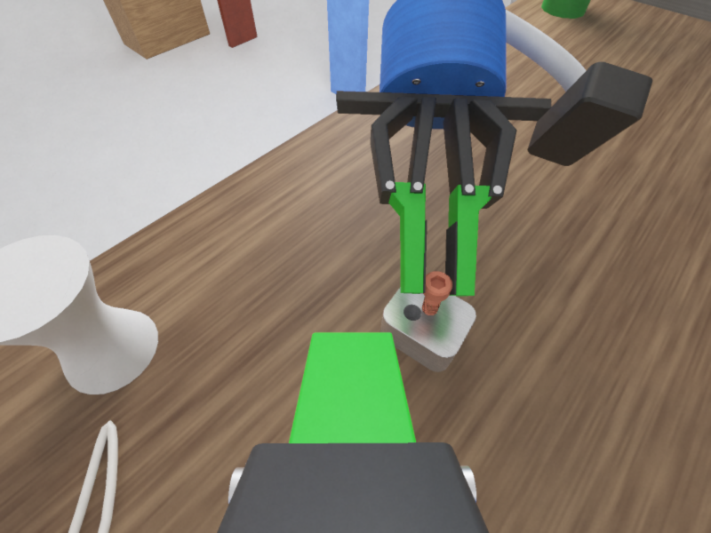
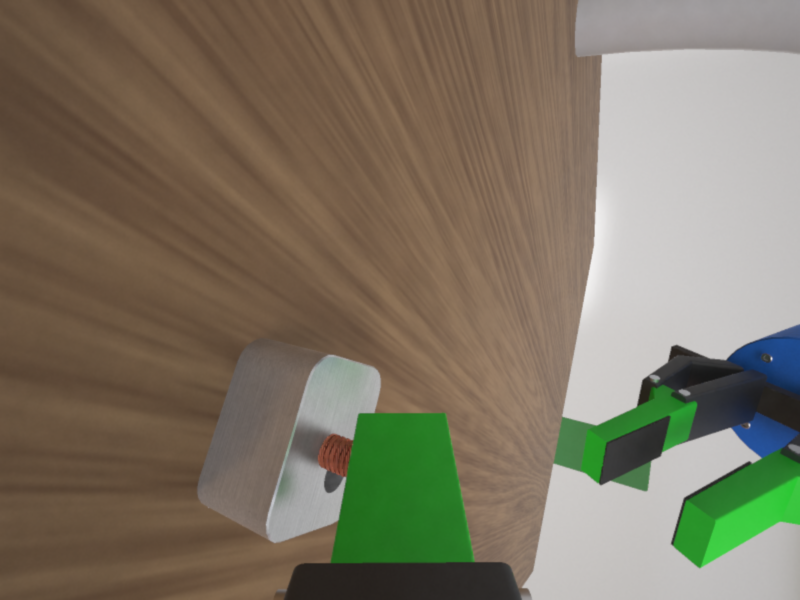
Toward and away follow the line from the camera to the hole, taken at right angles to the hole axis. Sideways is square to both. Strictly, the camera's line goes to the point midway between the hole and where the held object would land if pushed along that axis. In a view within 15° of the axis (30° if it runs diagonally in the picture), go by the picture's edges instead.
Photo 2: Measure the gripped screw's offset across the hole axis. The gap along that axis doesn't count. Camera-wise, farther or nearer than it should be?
Nearer
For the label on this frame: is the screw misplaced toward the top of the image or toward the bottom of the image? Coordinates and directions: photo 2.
Top
